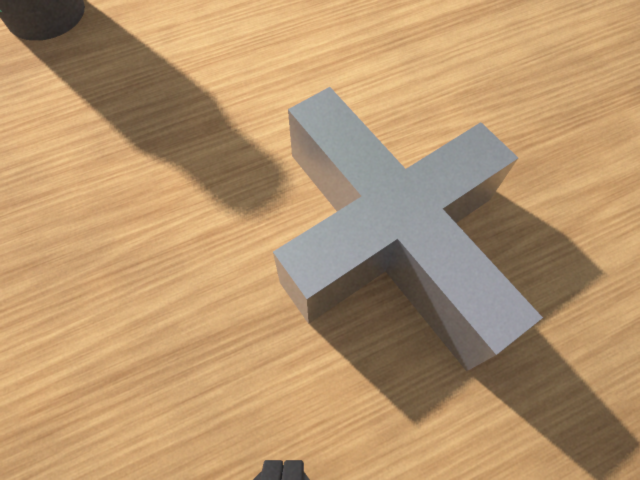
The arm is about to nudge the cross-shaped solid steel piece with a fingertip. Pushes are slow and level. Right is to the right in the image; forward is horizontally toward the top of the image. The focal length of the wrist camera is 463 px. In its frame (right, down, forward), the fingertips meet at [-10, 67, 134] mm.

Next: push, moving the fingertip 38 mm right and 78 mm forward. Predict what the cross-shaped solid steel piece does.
It slides along with almost no turn.

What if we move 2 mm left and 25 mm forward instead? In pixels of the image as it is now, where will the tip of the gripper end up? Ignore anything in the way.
[279, 384]

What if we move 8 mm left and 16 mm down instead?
[261, 470]
